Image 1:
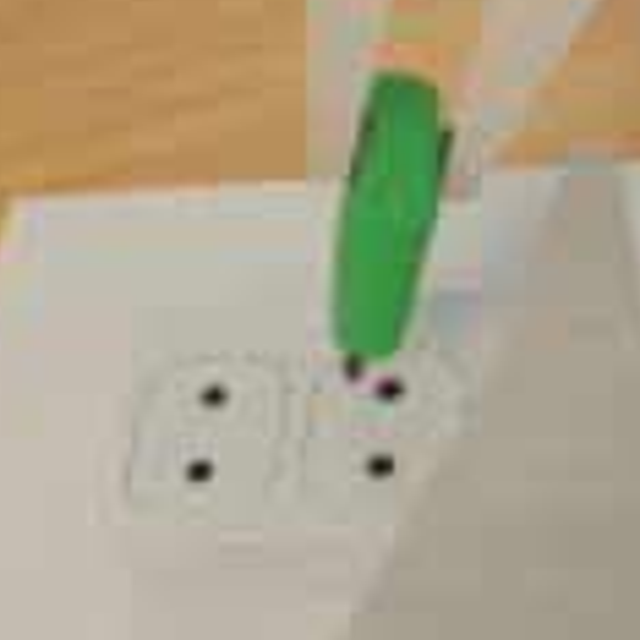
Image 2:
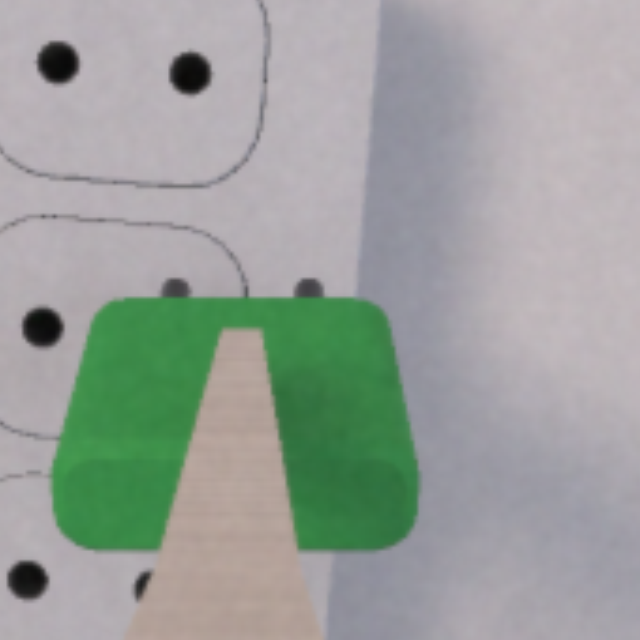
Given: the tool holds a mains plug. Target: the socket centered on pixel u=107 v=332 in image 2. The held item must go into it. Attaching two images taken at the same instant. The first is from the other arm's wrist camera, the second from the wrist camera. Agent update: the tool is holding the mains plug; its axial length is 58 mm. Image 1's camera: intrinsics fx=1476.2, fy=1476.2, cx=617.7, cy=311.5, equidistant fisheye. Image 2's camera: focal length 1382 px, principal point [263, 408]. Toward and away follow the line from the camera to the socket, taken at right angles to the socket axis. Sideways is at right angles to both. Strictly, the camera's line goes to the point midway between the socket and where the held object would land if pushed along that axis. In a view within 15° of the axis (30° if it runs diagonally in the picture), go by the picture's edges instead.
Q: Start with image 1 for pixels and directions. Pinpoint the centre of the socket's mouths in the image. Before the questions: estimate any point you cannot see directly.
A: [385, 427]
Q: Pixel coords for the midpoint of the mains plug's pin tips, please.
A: [352, 338]
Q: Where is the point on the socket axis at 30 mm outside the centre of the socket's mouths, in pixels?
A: [356, 334]
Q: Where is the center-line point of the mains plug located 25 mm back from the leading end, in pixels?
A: [372, 260]
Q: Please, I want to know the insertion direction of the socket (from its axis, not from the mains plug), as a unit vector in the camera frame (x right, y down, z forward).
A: [0.06, 0.64, 0.77]
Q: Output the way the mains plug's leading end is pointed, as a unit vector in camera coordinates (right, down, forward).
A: [-0.29, 0.63, 0.72]
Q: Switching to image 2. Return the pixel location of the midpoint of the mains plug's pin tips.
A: [242, 290]
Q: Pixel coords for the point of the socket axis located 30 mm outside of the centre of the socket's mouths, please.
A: [83, 349]
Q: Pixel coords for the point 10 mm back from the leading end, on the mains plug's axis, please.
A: [241, 318]
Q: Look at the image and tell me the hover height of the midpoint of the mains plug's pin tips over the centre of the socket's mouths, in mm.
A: 5.1 mm
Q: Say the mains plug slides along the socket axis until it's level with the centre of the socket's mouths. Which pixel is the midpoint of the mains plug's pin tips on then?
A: [242, 289]
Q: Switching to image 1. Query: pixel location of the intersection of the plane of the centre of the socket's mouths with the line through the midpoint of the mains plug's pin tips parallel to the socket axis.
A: [357, 353]
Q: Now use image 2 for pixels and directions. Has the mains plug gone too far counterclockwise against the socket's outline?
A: Yes
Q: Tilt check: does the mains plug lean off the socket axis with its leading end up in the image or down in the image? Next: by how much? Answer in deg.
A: up, 20 deg
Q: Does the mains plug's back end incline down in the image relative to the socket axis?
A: yes
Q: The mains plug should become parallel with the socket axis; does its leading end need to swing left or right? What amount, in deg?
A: left, 1 deg
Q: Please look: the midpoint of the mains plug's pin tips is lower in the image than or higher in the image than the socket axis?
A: higher
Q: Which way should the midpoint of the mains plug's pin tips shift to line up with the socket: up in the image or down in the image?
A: down
